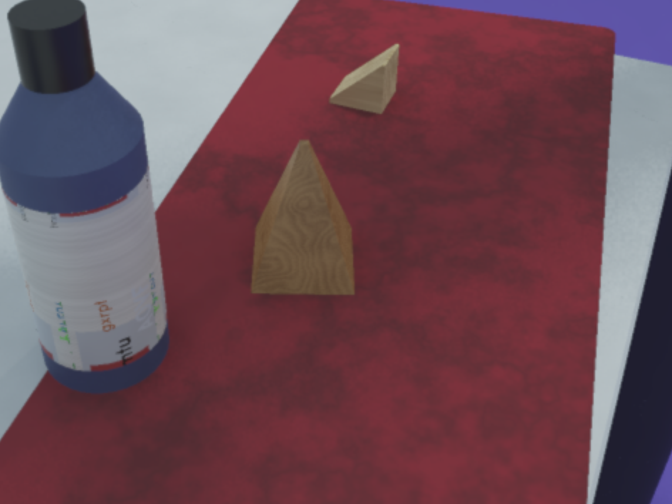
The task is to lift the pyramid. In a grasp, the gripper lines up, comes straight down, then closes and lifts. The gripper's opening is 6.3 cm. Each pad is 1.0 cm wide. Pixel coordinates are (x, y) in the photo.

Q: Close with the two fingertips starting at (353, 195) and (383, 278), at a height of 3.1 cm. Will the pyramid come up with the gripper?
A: No.
